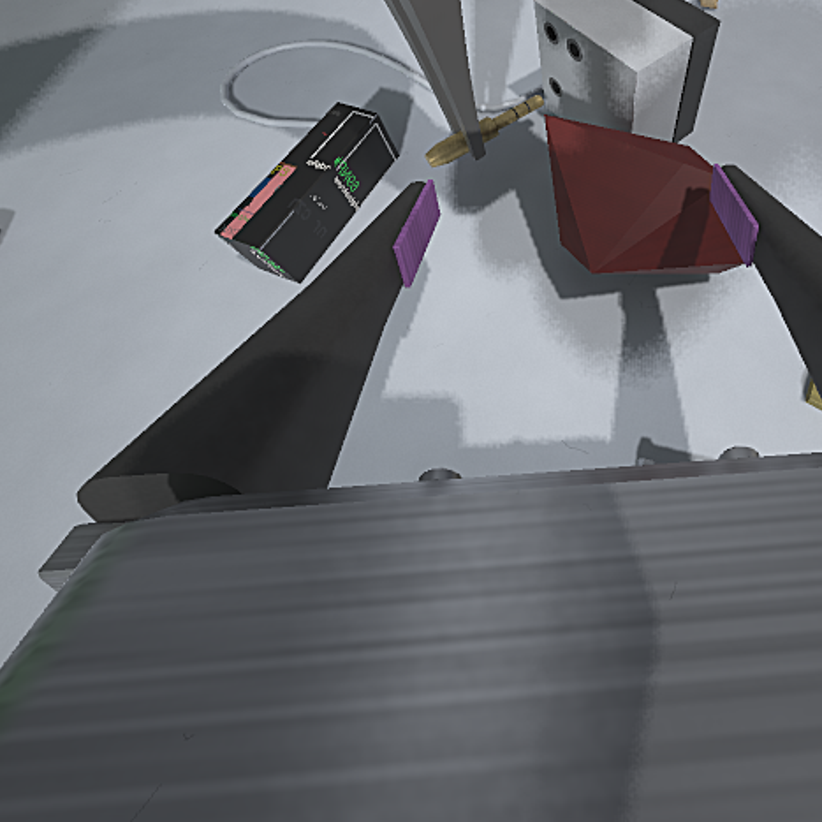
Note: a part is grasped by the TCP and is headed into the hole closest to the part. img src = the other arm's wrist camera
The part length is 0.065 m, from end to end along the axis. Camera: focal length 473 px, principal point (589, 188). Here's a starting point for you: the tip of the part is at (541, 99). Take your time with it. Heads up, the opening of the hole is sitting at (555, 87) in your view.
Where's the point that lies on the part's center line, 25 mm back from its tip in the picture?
(500, 121)
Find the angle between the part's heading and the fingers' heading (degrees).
88
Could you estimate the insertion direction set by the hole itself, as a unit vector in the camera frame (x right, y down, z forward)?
[0.75, -0.54, 0.39]
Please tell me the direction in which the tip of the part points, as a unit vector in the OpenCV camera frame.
[0.75, -0.51, 0.42]
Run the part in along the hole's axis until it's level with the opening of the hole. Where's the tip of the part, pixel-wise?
(556, 90)
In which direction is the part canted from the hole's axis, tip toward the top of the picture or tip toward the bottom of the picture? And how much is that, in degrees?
2 degrees down
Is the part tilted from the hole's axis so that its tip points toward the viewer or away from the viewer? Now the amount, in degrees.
2 degrees away
